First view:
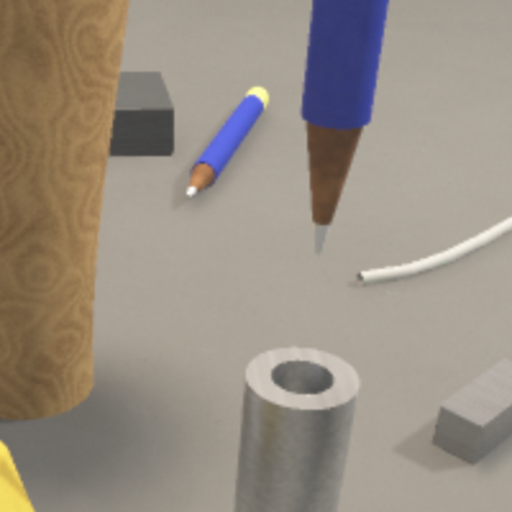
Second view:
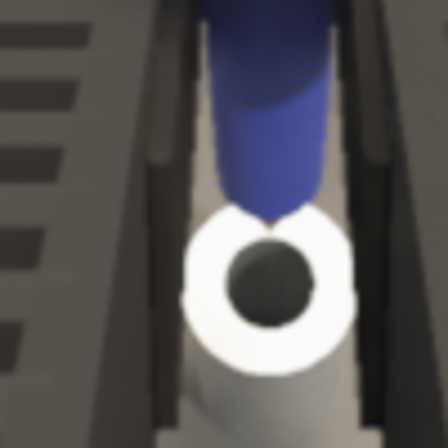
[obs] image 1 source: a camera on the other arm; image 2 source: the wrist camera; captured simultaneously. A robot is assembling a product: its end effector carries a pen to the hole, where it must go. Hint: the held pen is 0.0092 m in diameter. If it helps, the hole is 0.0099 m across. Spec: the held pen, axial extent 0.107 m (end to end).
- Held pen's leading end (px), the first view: [318, 252]
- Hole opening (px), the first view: [302, 377]
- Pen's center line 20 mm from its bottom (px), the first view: [336, 111]
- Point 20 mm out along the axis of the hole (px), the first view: [317, 259]
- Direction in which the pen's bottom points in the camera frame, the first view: [-0.03, 0.79, 0.61]
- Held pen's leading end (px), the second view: [269, 228]
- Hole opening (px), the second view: [269, 283]
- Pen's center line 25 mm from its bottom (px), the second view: [269, 149]
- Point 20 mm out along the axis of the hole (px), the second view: [269, 232]
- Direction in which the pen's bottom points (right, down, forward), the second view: [0.00, 0.49, 0.87]
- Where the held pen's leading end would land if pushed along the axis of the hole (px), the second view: [269, 282]
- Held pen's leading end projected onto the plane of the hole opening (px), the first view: [302, 377]
